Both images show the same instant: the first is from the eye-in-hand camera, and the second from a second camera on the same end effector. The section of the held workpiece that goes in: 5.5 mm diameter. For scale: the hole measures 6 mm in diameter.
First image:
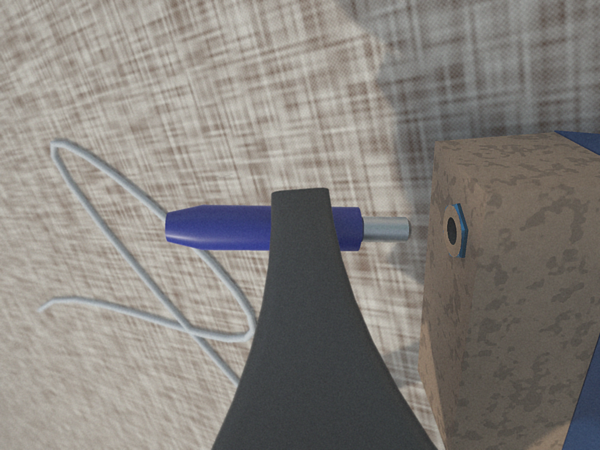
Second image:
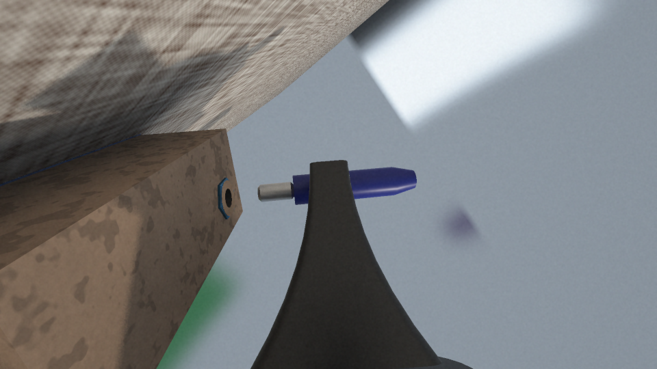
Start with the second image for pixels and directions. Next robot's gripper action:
Tilt the held workpiece's tail end 7 degrees towards the camera, pivoting on its tip. Shift the held workpiece 1 mm down in the image and 1 mm towards the camera. Then slide it straight in.

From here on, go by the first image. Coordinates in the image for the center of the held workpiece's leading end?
(408, 229)

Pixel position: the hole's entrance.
(451, 231)

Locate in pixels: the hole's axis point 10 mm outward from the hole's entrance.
(405, 234)

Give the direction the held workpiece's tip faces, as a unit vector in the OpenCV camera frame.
[1.00, 0.01, 0.07]

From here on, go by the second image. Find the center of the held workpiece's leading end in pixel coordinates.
(258, 193)

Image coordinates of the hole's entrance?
(228, 198)

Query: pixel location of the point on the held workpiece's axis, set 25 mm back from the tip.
(337, 186)

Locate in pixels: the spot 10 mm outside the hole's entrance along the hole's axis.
(260, 195)

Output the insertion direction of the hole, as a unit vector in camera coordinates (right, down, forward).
[-1.00, 0.08, 0.01]

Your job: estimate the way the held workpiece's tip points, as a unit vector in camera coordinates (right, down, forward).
[-0.99, 0.09, -0.11]

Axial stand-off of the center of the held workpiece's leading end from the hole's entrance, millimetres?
9 mm

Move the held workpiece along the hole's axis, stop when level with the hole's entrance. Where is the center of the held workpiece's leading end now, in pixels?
(229, 195)

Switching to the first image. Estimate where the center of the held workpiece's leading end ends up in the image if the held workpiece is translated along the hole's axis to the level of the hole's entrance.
(451, 226)

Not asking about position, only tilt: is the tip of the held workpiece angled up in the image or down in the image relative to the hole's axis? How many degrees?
5 degrees down

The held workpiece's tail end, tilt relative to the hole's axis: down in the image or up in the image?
Up
